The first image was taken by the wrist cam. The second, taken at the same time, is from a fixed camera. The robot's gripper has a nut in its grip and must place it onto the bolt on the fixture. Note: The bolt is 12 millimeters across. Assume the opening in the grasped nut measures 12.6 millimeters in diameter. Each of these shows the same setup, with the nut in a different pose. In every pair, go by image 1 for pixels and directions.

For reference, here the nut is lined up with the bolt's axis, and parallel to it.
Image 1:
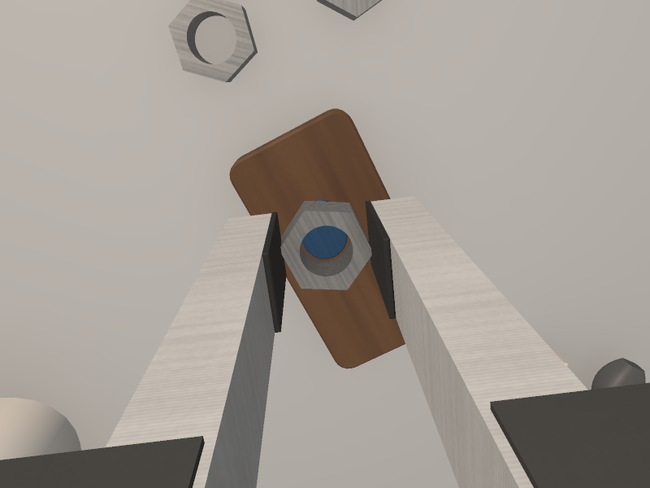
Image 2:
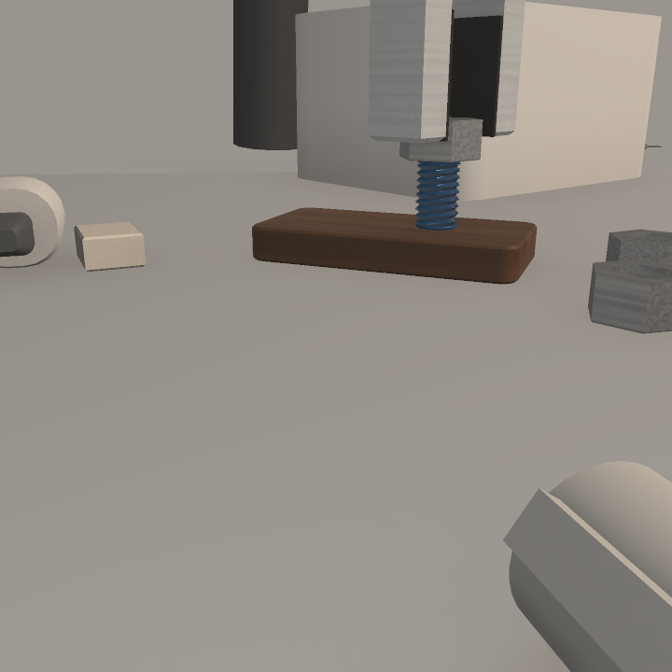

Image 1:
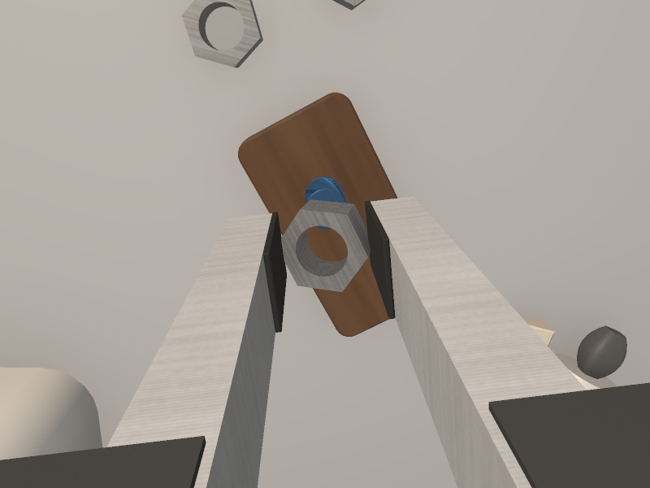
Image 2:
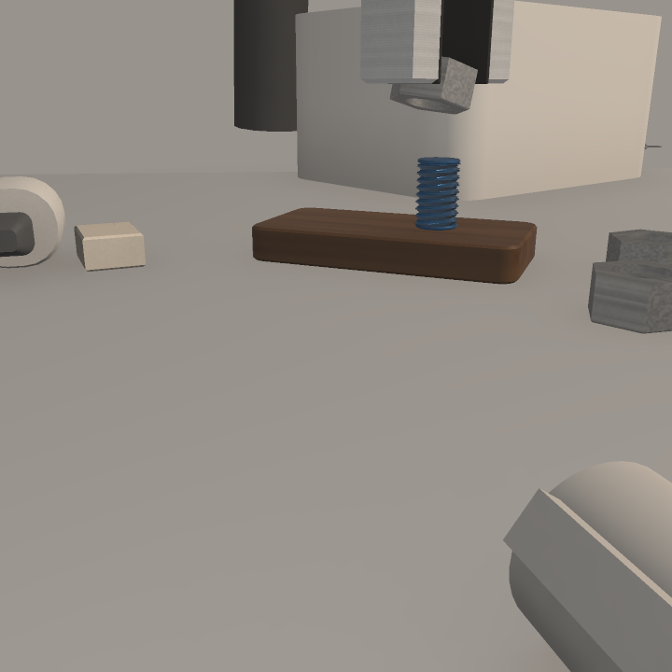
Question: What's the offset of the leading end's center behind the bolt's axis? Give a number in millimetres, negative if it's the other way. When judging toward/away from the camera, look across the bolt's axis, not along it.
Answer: 4
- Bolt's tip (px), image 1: (326, 209)
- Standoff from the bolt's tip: 14 mm
